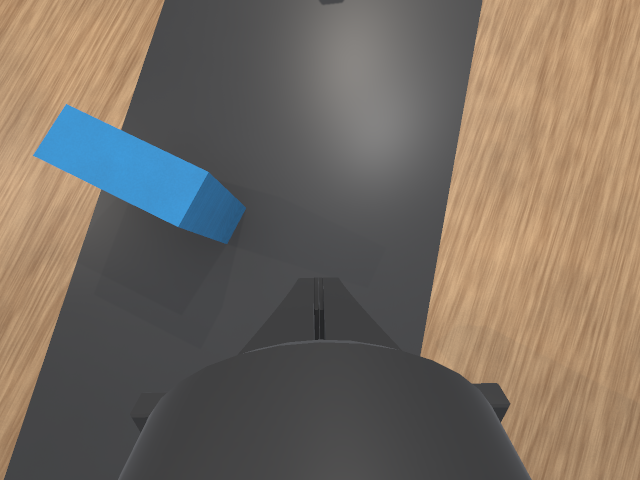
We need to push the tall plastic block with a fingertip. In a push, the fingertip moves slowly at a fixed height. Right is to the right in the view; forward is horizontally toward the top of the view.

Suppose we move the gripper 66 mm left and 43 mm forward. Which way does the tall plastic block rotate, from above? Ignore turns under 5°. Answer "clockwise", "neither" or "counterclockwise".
neither

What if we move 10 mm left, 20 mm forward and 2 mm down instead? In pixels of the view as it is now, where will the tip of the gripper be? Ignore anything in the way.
(294, 244)

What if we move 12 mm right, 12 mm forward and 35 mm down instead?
(341, 265)

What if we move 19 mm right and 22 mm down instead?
(356, 290)

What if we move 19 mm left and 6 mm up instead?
(270, 294)
